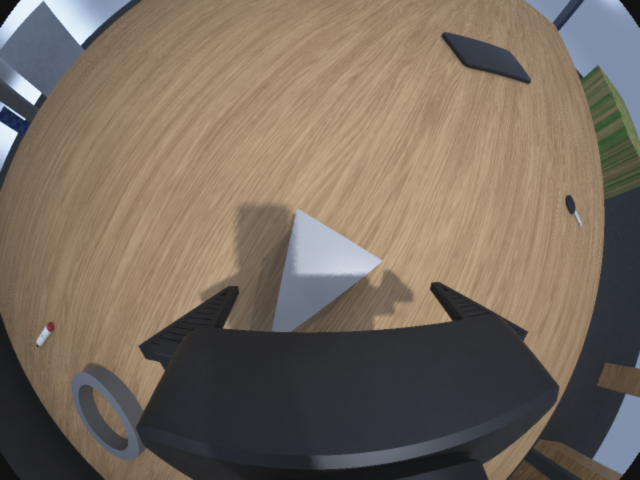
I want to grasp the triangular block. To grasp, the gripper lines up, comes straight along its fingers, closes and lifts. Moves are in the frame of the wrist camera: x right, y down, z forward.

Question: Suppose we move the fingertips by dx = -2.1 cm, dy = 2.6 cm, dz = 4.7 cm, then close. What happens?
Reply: It's held firmly, and lifts cleanly.

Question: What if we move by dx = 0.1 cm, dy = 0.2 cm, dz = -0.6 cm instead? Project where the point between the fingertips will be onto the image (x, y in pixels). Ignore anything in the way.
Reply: (341, 297)

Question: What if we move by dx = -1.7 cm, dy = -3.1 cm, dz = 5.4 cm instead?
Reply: (307, 228)

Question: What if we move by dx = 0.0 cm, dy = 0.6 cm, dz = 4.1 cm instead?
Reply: (333, 286)

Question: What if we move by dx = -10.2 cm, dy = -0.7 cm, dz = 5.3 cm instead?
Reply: (193, 261)

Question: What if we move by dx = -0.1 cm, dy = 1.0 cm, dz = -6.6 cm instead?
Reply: (354, 402)

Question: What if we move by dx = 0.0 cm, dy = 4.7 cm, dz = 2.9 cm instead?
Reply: (333, 353)

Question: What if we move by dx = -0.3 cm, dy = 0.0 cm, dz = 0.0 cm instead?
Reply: (330, 290)
